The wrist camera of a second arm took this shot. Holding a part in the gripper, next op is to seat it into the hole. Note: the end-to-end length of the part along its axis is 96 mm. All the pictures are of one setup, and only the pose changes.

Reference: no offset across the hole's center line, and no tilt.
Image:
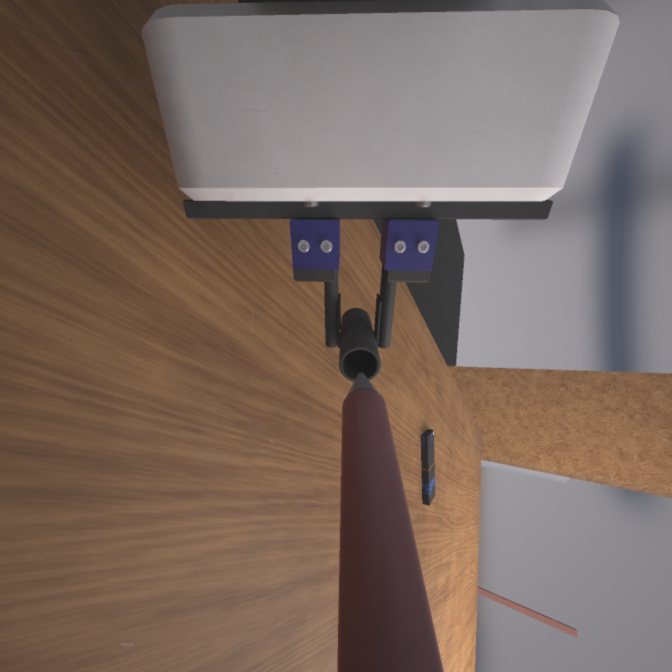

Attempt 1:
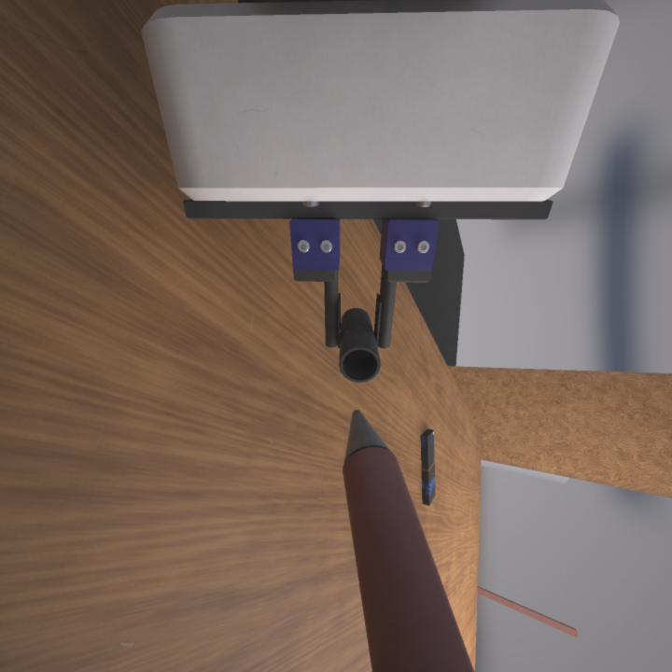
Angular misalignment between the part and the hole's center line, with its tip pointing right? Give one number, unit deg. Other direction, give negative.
-8
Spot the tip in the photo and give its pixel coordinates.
(356, 412)
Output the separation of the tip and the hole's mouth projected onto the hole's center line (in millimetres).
27 mm

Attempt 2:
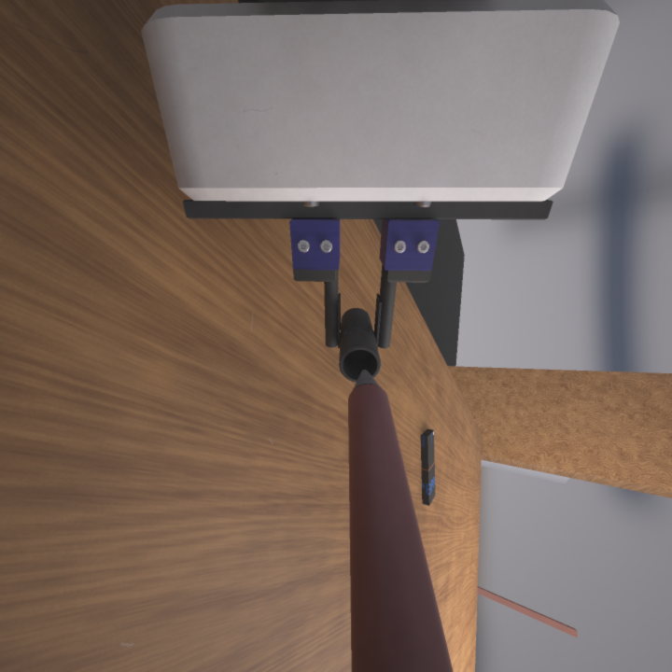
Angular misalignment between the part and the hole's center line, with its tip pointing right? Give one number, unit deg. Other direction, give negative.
0
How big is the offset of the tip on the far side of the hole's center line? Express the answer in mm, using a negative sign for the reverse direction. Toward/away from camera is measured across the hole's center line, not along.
+3
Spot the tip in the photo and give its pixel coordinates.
(364, 372)
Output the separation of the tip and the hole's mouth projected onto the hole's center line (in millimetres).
1 mm

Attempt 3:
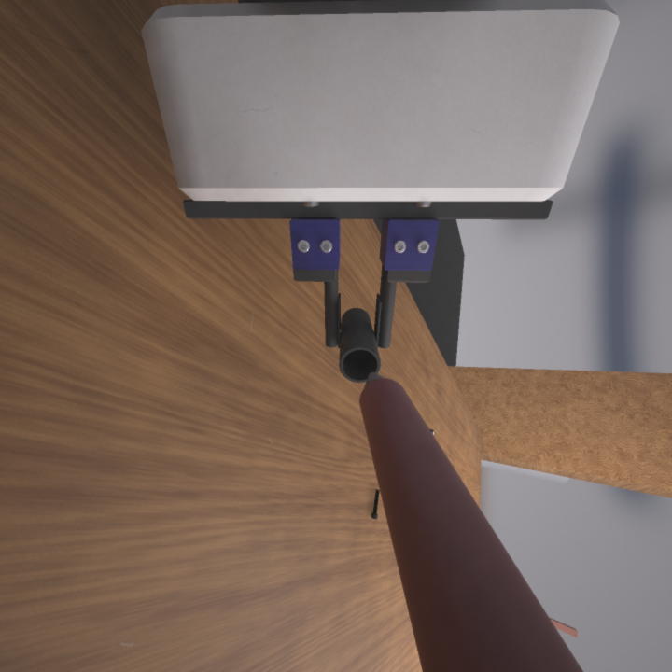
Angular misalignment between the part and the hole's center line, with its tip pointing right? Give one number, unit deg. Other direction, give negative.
-5
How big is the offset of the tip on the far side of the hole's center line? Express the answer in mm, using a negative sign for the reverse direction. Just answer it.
-2
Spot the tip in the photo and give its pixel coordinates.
(372, 375)
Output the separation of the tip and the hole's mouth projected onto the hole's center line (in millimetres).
12 mm

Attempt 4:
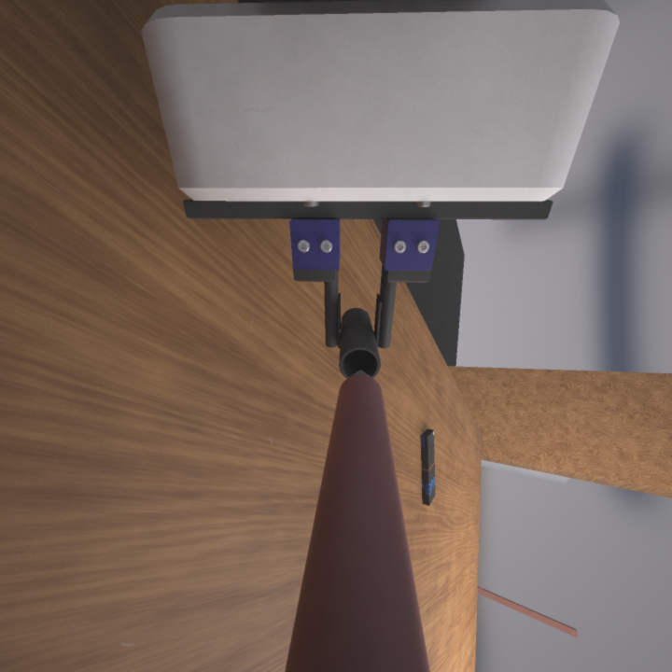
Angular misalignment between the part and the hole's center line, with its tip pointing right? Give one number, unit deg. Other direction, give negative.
+2
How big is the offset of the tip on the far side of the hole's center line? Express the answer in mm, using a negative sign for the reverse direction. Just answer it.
0
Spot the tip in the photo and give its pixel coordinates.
(360, 373)
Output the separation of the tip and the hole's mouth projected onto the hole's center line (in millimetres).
6 mm

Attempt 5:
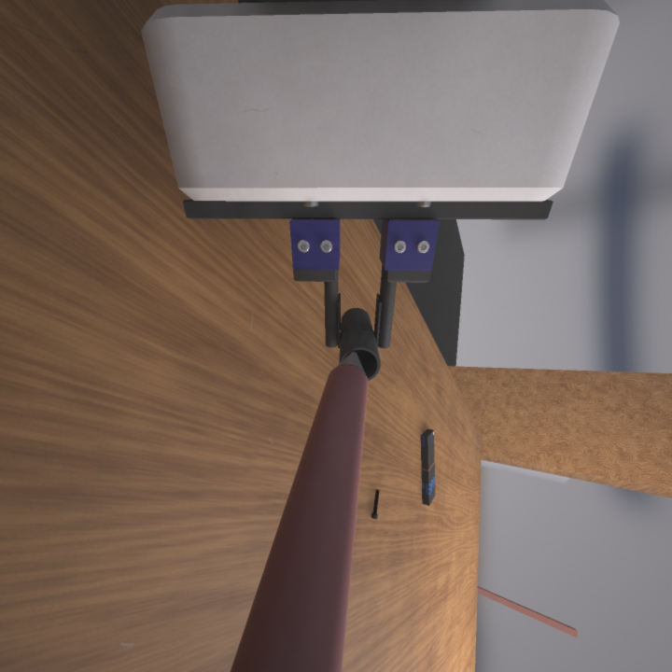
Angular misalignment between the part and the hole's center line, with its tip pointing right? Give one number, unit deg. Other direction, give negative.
+8
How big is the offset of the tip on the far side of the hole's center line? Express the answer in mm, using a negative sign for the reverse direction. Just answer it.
-5
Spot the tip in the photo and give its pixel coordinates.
(353, 354)
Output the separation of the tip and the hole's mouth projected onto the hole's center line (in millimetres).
0 mm

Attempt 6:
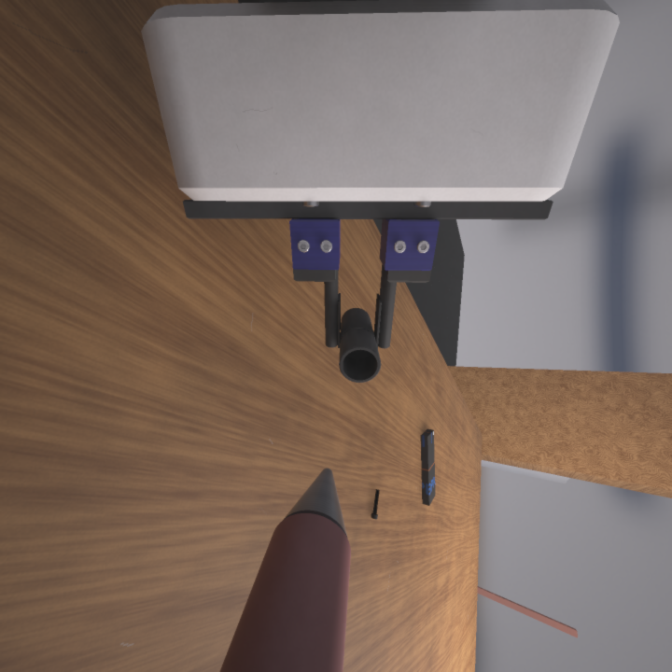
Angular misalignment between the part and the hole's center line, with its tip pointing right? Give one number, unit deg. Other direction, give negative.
+5
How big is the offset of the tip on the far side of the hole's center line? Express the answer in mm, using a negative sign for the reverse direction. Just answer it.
+1
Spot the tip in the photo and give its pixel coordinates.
(327, 472)
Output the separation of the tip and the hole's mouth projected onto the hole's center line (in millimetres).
46 mm

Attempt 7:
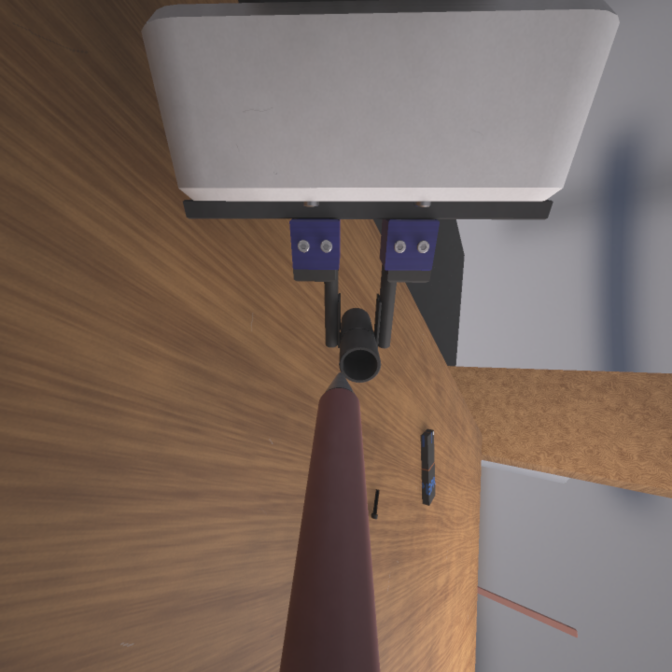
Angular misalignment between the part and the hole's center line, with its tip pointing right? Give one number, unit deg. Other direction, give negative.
0
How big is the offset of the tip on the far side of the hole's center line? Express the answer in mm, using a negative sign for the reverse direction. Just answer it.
+2
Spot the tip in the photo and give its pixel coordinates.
(340, 375)
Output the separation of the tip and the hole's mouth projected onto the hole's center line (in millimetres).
3 mm
